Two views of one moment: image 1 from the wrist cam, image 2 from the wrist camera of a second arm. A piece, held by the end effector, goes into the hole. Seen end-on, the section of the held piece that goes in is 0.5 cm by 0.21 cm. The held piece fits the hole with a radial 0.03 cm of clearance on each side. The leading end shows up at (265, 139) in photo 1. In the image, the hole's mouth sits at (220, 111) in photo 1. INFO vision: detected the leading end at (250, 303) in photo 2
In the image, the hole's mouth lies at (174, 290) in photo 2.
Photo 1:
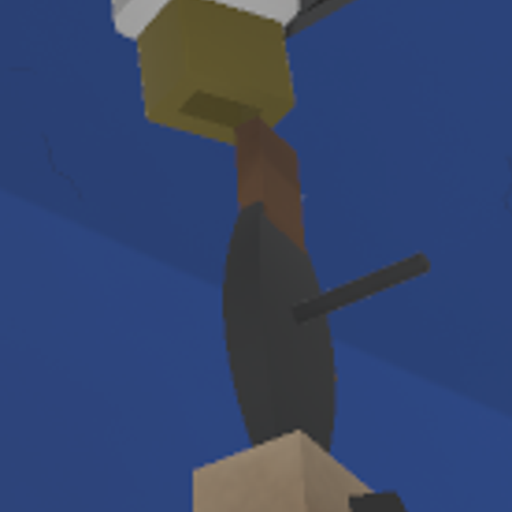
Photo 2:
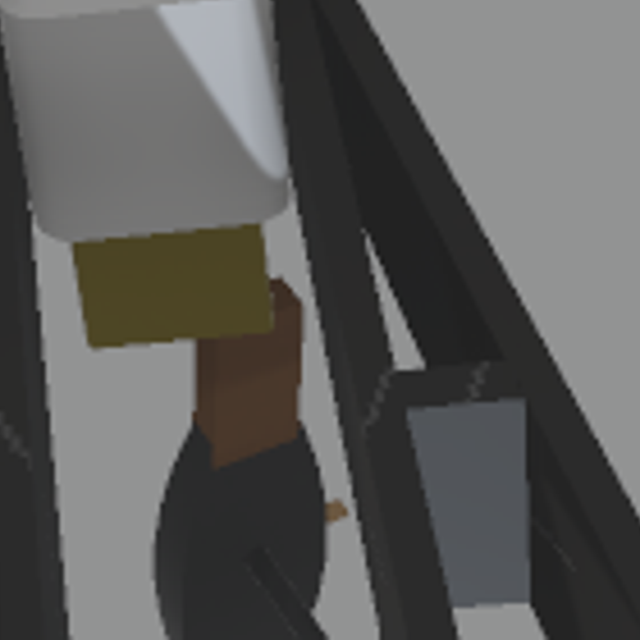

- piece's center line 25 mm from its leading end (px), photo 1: (286, 437)
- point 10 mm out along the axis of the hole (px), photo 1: (237, 228)
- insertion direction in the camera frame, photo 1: [-0.04, -0.79, 0.62]
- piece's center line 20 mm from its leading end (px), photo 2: (239, 586)
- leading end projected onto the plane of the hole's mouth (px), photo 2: (247, 283)
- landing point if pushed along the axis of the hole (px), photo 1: (263, 123)
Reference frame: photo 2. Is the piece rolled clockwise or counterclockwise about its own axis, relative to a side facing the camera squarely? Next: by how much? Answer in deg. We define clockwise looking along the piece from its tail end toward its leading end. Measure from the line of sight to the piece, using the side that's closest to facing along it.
clockwise, 33°
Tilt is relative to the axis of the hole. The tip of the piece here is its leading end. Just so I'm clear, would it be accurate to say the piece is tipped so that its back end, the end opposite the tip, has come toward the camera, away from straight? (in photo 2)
Yes
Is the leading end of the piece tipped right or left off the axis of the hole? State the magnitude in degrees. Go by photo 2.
right, 7°
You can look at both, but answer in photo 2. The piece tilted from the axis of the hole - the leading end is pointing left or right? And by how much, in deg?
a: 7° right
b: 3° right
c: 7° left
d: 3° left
a
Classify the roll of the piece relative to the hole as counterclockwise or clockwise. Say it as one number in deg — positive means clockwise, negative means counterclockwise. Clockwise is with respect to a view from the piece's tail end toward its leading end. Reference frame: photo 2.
+24
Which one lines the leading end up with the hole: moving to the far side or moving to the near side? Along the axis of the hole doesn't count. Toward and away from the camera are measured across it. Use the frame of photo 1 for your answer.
near side
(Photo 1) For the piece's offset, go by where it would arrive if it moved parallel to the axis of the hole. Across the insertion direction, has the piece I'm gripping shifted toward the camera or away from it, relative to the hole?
It has shifted away from the camera.
